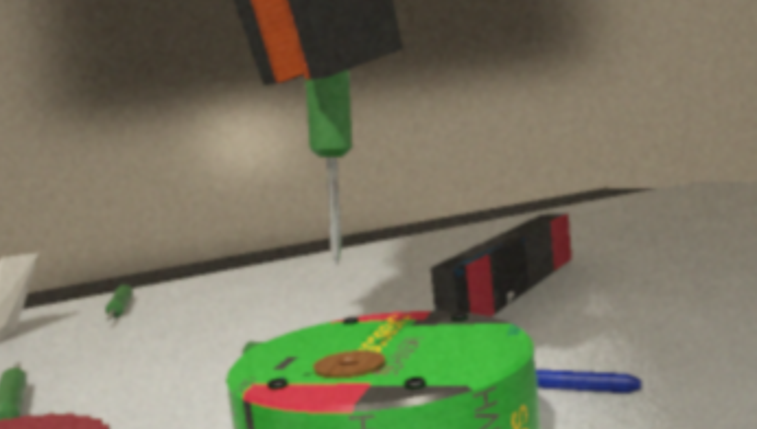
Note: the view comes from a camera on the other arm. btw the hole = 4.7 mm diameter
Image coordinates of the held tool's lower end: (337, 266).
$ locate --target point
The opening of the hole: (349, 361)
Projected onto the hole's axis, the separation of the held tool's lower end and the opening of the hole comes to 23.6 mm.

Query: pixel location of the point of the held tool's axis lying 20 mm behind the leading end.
(332, 177)

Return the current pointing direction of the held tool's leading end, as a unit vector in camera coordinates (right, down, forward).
[0.05, 0.99, 0.16]

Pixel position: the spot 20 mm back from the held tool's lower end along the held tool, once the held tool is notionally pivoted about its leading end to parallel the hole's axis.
(326, 177)

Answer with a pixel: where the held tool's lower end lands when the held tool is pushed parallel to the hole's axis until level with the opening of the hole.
(349, 366)

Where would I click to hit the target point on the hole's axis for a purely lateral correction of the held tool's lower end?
(337, 263)

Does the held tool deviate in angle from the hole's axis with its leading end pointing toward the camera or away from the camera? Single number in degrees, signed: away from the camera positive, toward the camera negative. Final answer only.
1

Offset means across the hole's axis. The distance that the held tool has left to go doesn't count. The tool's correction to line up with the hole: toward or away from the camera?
Away

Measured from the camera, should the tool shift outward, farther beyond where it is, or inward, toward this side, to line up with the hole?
Outward

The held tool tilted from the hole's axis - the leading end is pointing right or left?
Left

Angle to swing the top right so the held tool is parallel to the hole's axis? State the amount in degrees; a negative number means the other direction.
-4
